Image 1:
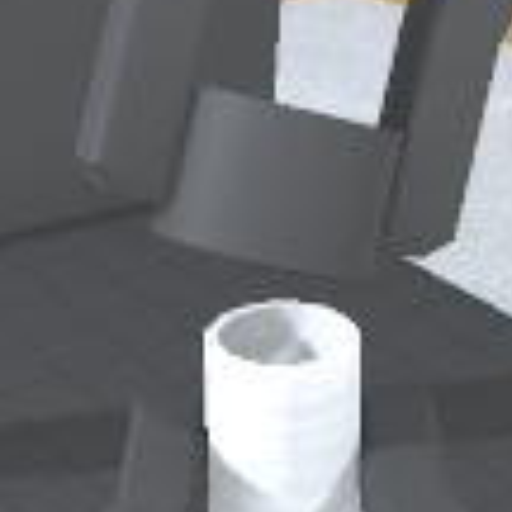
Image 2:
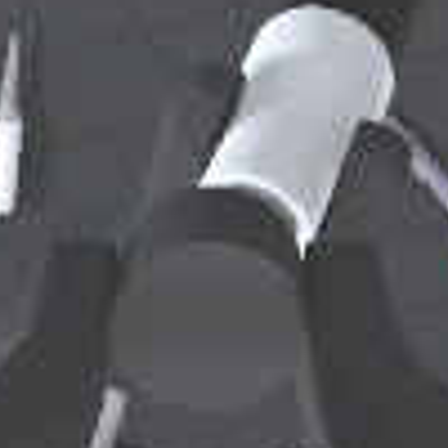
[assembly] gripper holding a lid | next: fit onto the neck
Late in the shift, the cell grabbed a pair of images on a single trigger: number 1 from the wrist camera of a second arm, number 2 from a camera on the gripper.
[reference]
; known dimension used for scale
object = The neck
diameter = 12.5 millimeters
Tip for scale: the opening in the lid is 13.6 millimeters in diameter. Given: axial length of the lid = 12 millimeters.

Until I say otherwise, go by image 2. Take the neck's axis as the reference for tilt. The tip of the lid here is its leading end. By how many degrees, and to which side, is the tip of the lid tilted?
12° to the left
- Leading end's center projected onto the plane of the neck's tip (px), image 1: (260, 335)
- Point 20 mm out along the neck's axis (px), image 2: (182, 368)
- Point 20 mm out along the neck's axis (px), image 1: (278, 94)
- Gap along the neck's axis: 0.70 cm
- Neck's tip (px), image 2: (249, 225)
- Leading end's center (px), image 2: (210, 266)
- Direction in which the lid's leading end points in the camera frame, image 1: [-0.23, 0.97, 0.02]
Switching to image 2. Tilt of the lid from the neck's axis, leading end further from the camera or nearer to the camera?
Further
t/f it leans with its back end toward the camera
true
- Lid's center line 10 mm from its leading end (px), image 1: (288, 129)
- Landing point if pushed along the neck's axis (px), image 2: (233, 220)
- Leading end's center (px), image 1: (259, 256)
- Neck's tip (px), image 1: (282, 334)
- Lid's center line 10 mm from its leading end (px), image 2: (210, 319)
